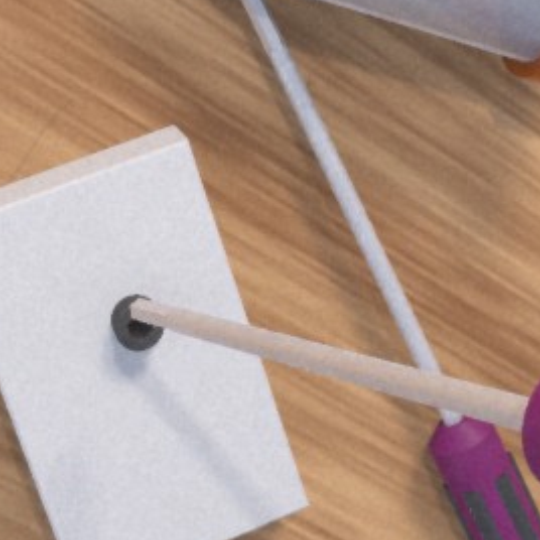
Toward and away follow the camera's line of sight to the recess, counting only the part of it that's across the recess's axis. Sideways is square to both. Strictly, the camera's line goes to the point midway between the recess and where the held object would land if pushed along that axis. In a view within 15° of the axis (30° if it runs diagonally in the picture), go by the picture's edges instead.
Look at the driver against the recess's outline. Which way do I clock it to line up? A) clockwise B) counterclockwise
B

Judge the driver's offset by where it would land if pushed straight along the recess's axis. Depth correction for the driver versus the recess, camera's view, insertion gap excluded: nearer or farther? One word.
farther

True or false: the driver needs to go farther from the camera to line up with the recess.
True

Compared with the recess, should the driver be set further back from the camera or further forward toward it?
Further back

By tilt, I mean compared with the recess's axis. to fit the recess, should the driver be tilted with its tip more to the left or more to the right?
right

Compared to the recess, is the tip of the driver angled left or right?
Left.

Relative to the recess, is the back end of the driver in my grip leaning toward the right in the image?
Yes
